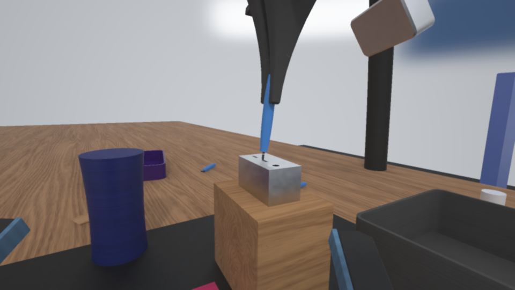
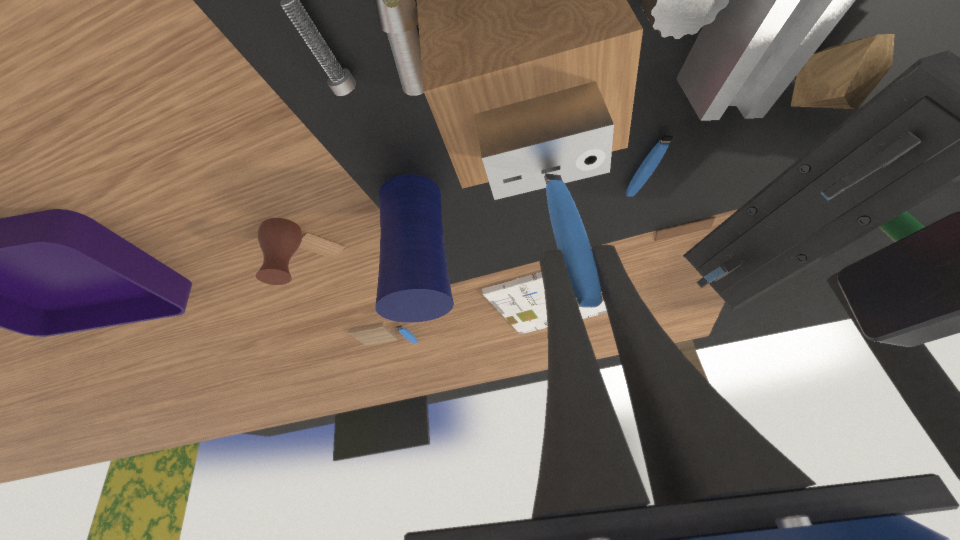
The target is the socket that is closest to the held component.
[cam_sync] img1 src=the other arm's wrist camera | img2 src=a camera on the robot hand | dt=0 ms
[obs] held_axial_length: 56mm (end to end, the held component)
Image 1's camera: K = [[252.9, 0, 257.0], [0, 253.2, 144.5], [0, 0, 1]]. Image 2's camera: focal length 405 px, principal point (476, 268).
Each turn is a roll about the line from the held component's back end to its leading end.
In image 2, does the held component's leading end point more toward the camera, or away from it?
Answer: away

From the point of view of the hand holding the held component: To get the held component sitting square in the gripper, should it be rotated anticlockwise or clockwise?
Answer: anticlockwise
